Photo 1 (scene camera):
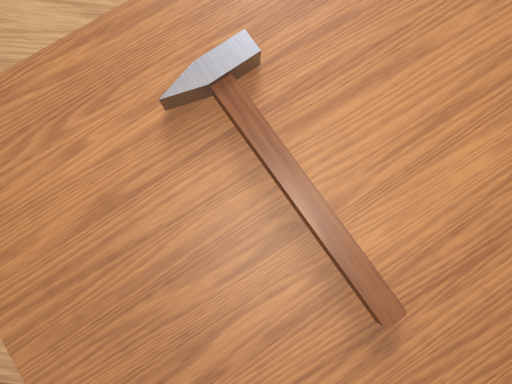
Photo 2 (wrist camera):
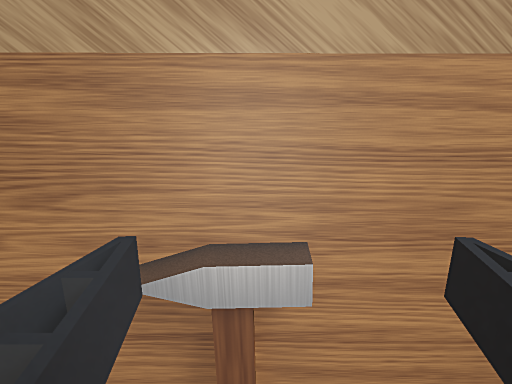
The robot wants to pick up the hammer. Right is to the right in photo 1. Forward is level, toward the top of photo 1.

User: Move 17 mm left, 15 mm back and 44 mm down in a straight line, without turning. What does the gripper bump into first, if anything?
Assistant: Nothing
